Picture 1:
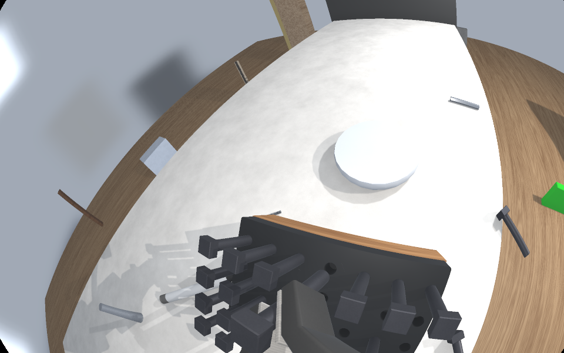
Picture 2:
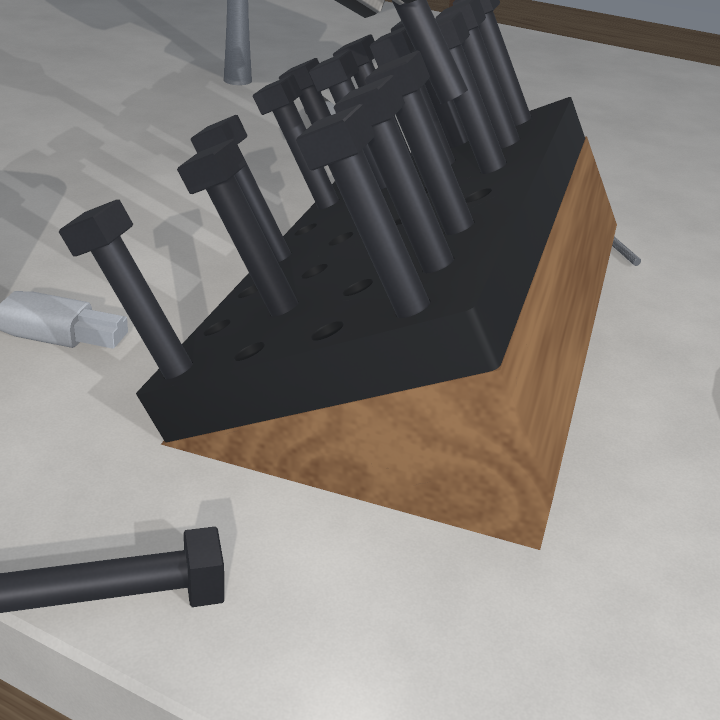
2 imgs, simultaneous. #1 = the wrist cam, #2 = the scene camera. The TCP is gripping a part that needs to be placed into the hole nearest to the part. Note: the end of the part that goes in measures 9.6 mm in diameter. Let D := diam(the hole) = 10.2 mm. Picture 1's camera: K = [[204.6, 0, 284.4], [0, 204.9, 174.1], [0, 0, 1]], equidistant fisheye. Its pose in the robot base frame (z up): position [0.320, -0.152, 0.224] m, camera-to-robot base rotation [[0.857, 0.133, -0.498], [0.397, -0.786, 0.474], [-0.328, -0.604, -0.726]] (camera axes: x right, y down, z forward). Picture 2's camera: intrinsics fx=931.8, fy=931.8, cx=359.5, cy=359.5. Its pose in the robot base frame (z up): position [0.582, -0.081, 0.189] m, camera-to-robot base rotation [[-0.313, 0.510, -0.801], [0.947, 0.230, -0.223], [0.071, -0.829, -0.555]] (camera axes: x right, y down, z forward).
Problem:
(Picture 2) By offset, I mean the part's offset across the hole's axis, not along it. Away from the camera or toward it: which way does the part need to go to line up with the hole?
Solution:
away

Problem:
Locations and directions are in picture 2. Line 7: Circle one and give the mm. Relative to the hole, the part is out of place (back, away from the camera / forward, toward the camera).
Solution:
Forward, toward the camera, 5.5 mm

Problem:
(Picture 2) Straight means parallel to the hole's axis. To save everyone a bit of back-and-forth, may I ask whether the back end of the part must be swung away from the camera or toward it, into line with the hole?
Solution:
Toward

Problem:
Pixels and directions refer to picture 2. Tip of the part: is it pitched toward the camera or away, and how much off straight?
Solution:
Toward, 5°

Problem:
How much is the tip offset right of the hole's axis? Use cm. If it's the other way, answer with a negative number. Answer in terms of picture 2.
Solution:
0.47

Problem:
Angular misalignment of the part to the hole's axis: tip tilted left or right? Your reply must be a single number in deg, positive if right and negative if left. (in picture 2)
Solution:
4

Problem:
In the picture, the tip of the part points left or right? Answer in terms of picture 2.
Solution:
right
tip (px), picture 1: (322, 276)
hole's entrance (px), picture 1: (330, 268)
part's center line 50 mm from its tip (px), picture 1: (273, 316)
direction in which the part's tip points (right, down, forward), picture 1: [0.55, 0.06, 0.83]
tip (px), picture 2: (454, 96)
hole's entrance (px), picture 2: (477, 195)
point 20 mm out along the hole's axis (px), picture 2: (456, 141)
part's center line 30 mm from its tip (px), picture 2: (412, 7)
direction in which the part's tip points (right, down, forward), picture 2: [0.46, 0.84, 0.27]
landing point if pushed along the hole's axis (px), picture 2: (492, 194)
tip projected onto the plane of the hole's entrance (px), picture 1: (336, 262)
